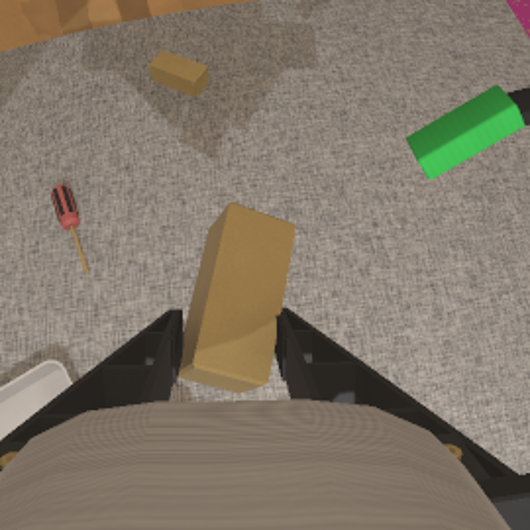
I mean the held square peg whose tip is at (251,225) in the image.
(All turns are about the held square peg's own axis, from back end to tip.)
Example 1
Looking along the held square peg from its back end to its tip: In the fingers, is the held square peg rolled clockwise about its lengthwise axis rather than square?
yes
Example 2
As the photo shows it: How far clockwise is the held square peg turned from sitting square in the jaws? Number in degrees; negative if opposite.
19.3
